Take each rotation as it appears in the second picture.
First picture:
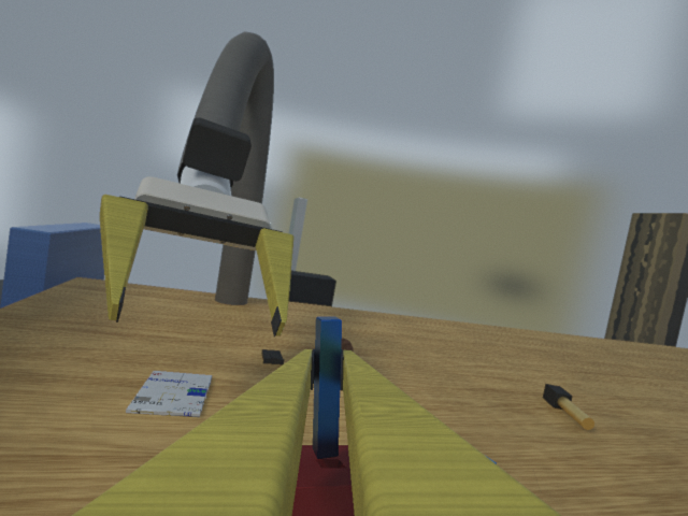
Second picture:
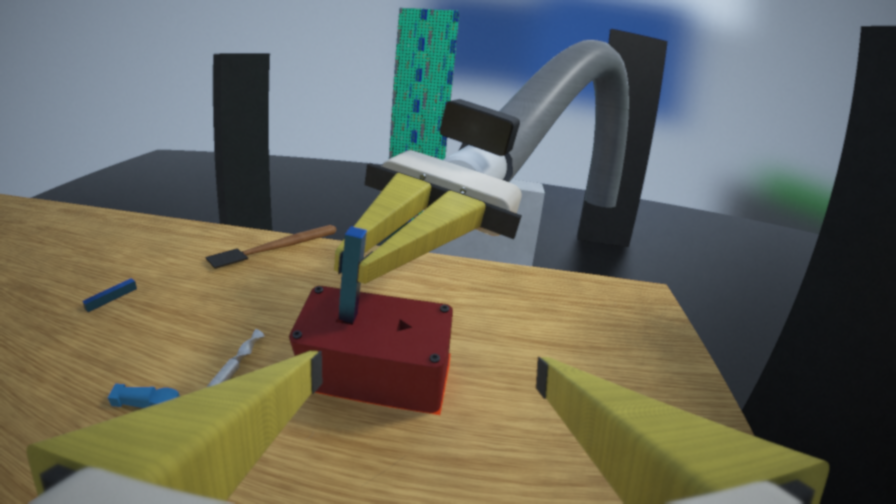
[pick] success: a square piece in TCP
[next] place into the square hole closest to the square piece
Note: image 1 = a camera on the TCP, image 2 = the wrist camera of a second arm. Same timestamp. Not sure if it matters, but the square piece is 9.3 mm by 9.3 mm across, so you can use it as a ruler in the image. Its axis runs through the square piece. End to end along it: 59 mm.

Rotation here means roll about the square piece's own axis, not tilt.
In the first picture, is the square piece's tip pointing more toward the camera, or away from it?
Away
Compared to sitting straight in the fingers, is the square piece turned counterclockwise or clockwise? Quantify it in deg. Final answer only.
15° counterclockwise
